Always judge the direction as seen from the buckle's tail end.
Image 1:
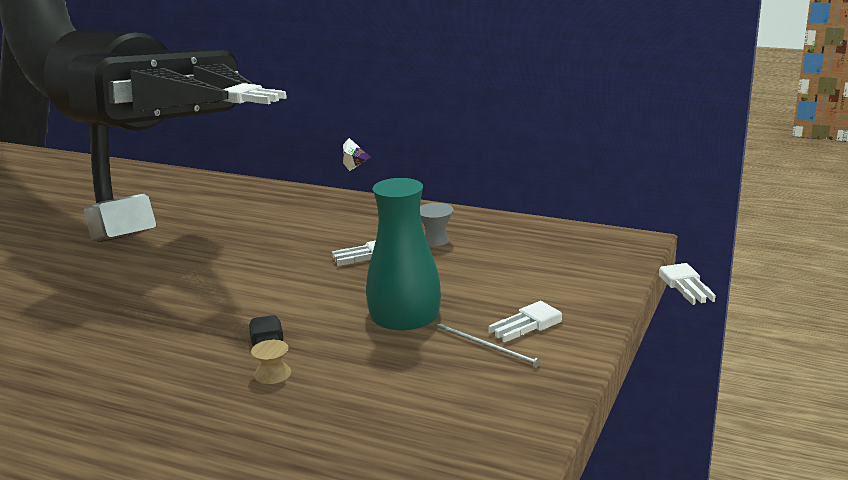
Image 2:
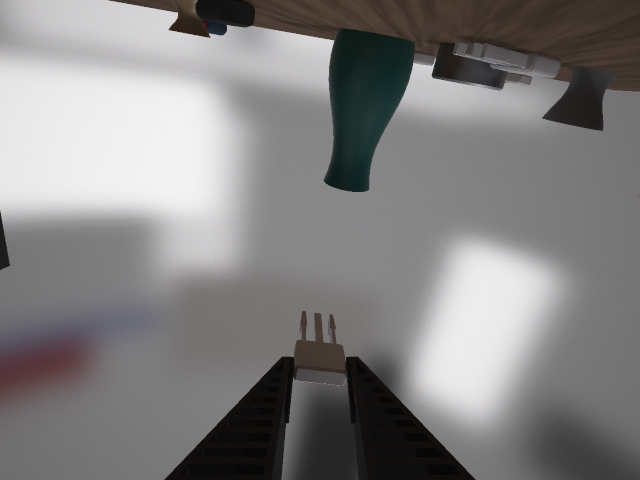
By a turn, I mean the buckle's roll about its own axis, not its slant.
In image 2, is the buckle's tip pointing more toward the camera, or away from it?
away
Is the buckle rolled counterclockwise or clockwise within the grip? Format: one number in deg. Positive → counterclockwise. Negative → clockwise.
-9.5
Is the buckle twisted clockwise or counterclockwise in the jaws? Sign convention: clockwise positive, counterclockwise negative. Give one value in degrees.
9.5
